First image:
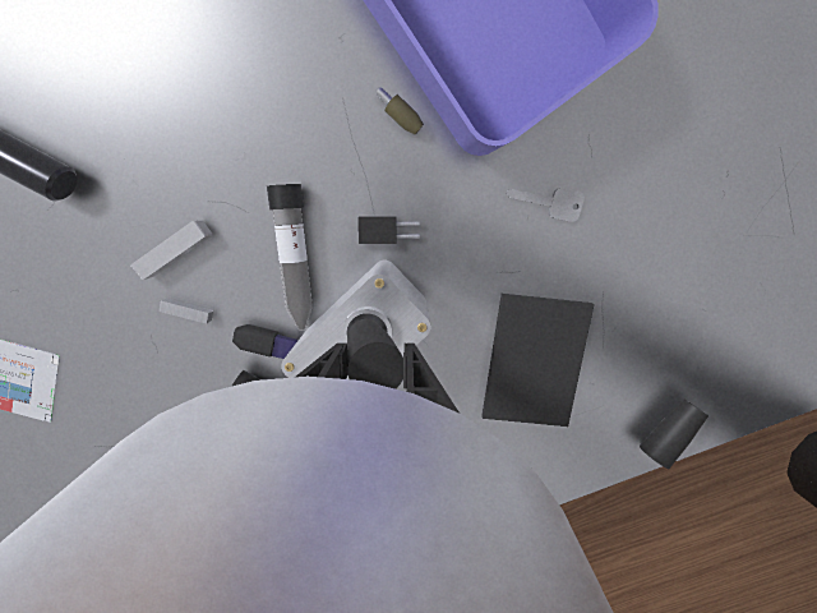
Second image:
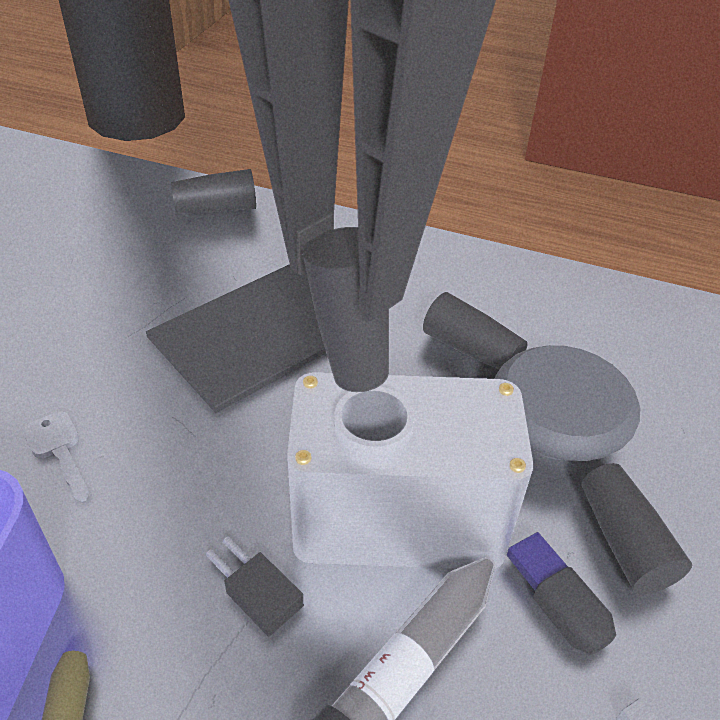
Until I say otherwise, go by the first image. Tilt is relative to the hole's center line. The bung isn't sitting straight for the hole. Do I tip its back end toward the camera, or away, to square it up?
Away
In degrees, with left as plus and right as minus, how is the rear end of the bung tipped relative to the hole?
-10°
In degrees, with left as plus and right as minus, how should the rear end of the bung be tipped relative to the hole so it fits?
+10°
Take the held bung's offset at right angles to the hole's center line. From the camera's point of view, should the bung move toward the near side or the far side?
Toward the far side.
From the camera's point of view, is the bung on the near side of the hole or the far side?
The near side.
